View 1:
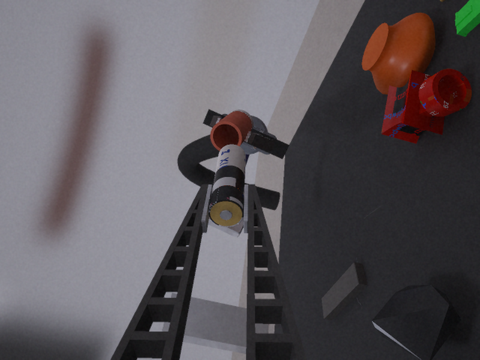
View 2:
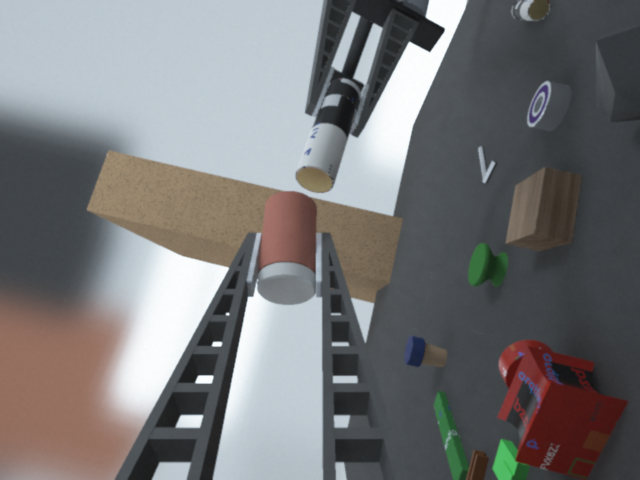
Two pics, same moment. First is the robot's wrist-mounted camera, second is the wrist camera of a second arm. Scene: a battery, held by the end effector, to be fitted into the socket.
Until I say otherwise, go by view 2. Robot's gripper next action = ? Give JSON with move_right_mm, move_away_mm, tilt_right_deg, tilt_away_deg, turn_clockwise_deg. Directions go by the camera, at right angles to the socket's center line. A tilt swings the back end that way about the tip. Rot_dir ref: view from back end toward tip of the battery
{"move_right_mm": -11.5, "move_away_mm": 7.7, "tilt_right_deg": -14, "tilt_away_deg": 6, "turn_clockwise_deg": 0}

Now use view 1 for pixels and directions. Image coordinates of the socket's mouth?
(225, 137)

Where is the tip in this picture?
(232, 156)

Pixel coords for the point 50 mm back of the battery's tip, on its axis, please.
(228, 194)

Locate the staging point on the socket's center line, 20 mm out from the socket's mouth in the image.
(218, 144)

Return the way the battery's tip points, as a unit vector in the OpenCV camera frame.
[0.03, -0.55, 0.83]

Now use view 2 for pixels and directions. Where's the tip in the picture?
(314, 180)

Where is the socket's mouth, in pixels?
(291, 208)

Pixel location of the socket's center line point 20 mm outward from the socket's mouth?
(292, 180)

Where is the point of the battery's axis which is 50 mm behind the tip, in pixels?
(336, 115)

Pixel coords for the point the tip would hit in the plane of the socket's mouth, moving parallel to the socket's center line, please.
(314, 199)

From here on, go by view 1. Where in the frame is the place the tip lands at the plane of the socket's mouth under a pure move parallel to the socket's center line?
(236, 151)

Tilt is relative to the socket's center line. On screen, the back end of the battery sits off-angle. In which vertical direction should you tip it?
Up

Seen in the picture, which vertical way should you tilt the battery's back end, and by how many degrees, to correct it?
Up, 9.6°
